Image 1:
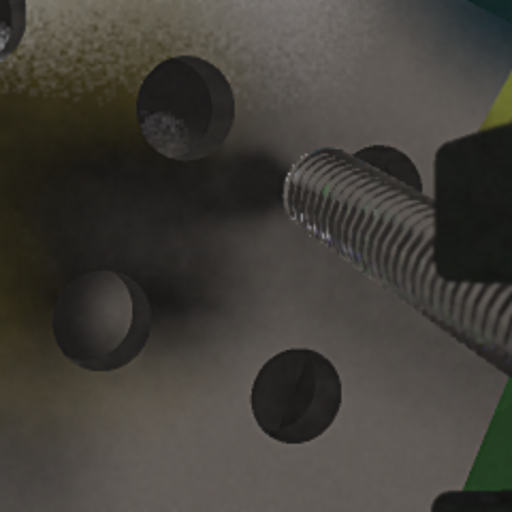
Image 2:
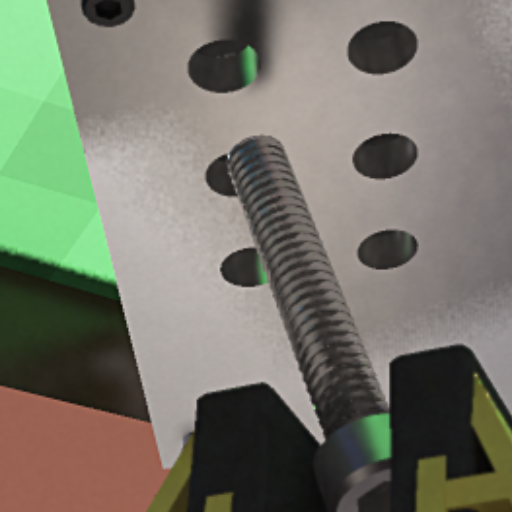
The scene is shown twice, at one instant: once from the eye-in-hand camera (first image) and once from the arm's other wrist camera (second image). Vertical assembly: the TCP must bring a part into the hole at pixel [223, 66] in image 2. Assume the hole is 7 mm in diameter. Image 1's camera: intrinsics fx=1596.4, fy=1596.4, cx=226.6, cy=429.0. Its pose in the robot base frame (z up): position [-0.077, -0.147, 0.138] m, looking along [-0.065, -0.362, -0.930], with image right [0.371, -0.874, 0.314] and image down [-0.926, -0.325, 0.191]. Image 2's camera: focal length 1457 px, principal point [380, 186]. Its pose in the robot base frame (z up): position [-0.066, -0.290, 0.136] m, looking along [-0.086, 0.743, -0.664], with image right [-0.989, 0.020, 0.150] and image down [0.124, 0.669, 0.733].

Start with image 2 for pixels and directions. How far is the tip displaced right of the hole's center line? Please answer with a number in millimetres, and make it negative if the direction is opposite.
1.9
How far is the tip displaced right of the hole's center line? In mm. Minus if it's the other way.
1.9
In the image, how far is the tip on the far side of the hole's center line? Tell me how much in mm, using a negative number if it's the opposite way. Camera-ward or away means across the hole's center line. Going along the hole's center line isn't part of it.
6.5
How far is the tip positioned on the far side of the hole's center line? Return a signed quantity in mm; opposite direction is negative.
6.5
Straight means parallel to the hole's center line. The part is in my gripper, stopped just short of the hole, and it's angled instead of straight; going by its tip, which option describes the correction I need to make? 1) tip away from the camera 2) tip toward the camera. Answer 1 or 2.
2
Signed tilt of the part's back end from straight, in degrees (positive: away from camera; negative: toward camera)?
-3.9°
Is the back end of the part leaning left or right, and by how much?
Right, 9.2°
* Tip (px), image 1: [322, 189]
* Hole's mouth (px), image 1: [378, 194]
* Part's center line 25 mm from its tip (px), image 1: [492, 296]
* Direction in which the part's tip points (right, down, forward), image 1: [-0.31, -0.36, 0.88]
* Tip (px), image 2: [255, 156]
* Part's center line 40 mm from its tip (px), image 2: [379, 480]
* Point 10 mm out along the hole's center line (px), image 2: [232, 139]
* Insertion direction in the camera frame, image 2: [-0.15, -0.73, 0.66]
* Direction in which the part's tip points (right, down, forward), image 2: [-0.30, -0.66, 0.69]
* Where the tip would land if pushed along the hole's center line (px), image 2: [249, 111]
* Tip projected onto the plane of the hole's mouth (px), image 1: [289, 185]
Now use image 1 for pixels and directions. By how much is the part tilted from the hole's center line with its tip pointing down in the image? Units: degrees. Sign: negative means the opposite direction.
-9.9
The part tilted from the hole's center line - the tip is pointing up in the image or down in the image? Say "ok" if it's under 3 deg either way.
Up
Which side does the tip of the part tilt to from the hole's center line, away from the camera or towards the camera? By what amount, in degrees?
Towards, 1.3 deg
